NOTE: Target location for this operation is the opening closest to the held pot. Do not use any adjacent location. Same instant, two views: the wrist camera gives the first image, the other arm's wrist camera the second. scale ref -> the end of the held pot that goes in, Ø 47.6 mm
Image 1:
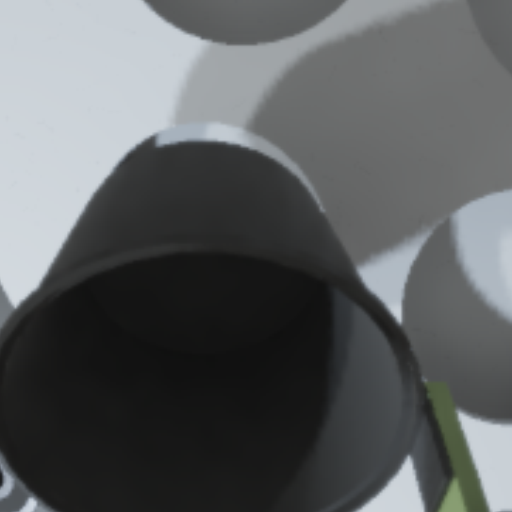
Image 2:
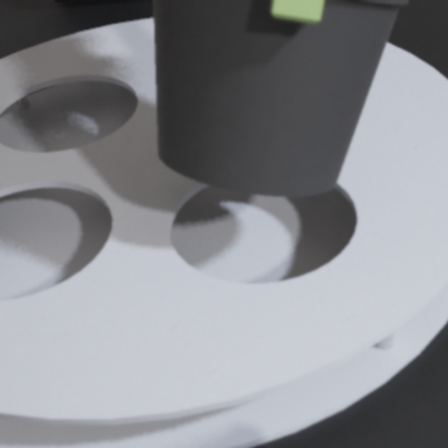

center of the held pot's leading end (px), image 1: (202, 257)
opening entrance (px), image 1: (206, 245)
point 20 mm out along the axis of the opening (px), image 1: (177, 273)
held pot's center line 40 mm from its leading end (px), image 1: (202, 410)
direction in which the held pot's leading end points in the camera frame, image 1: [0.04, -0.66, 0.75]
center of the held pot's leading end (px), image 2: (248, 163)
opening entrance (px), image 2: (262, 218)
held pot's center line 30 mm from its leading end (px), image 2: (267, 41)
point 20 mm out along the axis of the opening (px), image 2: (256, 155)
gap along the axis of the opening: 15.6 mm
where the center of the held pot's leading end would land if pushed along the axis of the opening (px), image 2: (253, 211)
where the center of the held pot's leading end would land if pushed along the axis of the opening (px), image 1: (222, 237)
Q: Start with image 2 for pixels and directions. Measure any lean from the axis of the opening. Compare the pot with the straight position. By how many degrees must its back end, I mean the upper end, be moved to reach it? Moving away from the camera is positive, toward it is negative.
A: -16.6°
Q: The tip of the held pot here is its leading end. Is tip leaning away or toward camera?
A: toward
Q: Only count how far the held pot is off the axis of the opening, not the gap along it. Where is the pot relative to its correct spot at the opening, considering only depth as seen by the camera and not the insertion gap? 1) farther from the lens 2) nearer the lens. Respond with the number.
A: 1
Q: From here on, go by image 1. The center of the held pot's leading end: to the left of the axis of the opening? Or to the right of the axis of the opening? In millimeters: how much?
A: right, 3.5 mm
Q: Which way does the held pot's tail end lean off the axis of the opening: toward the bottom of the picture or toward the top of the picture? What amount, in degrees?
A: down, 15.0°
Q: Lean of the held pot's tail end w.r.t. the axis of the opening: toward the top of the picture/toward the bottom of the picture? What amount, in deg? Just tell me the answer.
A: down, 15.0°
